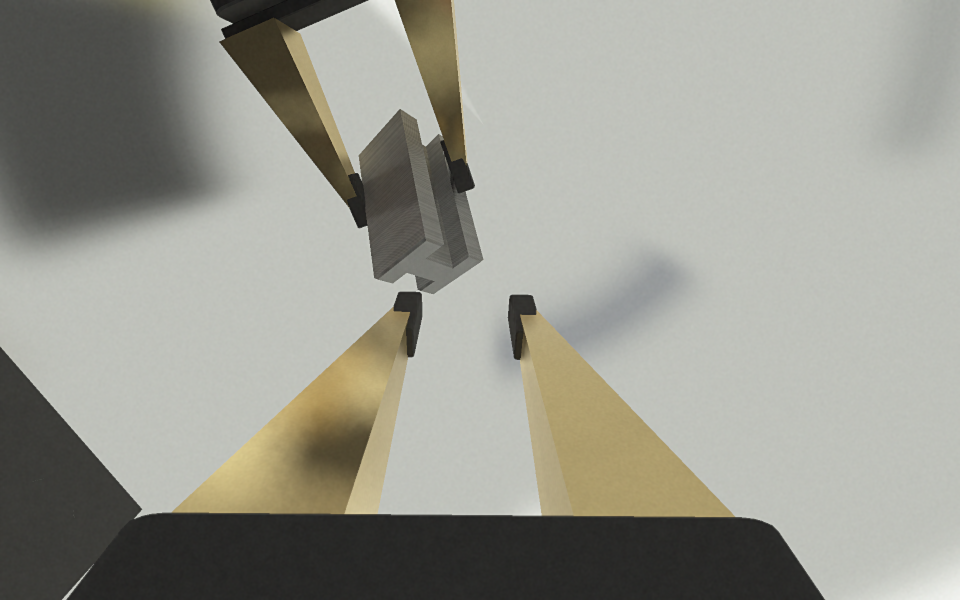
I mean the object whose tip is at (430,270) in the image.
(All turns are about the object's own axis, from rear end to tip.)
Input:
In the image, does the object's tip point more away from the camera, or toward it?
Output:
Toward
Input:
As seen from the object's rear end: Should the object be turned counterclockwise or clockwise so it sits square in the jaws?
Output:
Counterclockwise
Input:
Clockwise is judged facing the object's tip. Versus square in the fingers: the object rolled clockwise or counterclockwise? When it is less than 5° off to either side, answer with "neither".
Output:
Counterclockwise
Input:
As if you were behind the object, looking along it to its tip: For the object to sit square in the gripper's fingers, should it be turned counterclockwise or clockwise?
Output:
Counterclockwise
